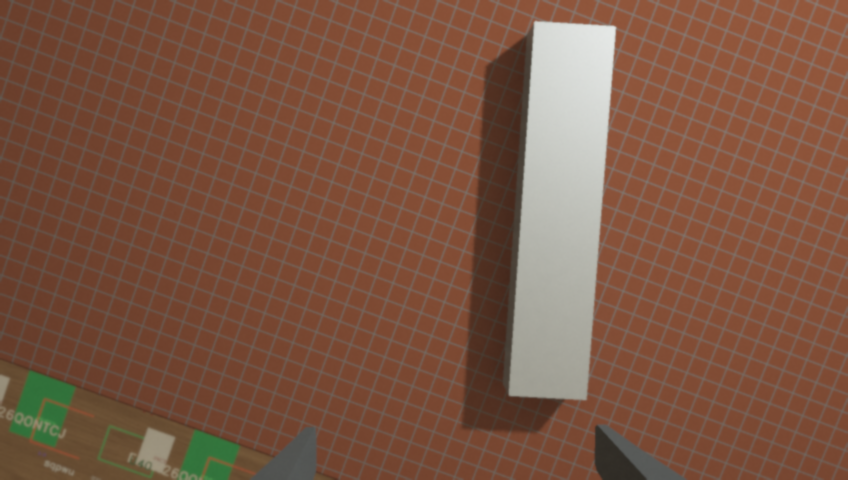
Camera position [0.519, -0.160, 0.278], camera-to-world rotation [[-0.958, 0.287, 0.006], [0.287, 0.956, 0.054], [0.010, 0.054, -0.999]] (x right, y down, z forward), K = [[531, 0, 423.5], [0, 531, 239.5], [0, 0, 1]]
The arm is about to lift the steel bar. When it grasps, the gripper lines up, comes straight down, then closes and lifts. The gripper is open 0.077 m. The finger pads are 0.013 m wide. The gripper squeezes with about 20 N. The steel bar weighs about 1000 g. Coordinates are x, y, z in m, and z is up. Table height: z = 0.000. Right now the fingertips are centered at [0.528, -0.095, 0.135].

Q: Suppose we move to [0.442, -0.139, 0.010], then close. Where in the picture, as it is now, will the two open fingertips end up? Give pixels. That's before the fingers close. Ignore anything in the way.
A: [500, 208] and [652, 208]

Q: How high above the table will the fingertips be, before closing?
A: 0.010 m

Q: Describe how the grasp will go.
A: It's held firmly, and lifts cleanly.

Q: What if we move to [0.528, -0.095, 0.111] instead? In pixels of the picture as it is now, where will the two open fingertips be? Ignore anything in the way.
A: [330, 414] and [570, 412]
